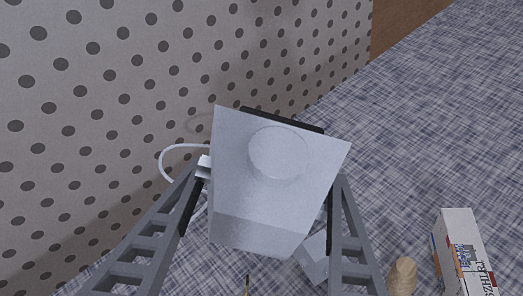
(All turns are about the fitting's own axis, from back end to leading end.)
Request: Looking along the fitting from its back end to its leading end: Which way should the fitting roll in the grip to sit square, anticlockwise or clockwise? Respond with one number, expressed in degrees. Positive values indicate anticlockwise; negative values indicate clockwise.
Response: +13
